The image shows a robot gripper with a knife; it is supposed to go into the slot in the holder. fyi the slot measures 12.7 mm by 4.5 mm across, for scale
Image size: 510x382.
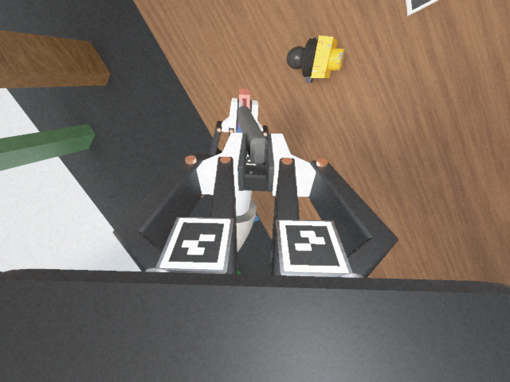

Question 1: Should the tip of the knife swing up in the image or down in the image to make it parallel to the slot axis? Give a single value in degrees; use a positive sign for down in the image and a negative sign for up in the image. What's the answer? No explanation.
-1
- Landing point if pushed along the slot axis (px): (239,101)
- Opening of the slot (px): (244,104)

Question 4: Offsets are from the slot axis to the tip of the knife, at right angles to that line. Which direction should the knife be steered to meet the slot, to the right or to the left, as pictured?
It should be steered to the right.

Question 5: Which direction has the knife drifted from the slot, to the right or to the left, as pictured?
It has drifted to the left.

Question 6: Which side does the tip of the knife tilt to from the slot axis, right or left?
Left

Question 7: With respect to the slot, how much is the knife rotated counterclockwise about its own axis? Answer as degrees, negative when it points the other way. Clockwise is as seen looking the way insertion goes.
0

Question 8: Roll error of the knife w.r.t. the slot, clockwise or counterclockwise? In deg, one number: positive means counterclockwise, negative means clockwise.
0

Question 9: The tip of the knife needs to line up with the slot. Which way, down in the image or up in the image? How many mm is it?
Down, 3.4 mm

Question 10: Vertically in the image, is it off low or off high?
High

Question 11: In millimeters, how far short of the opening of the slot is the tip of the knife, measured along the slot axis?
Unclear from nearly end-on: about 11 to 35 mm. A look from the side would settle it.
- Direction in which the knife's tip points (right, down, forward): [-0.15, -0.57, 0.81]
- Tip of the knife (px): (239,105)
